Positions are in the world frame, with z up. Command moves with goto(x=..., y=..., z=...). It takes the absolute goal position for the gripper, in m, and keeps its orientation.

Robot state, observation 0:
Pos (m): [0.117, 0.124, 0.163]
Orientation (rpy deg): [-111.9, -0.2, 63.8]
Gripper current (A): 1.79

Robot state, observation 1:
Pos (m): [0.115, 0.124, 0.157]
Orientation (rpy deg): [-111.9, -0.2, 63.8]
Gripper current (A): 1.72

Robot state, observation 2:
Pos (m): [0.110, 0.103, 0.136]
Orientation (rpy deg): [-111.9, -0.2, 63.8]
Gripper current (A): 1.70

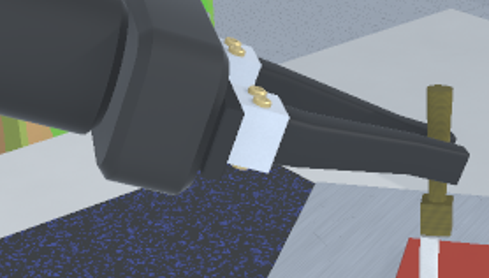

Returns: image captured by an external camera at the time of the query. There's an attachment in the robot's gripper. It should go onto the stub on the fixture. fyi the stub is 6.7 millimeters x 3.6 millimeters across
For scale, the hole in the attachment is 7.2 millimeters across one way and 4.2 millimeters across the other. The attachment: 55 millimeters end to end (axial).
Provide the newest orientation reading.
[-111.9, -0.2, 63.8]

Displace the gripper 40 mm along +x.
goto(x=0.150, y=0.103, z=0.136)

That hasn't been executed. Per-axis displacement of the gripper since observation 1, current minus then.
[-0.005, -0.021, -0.021]
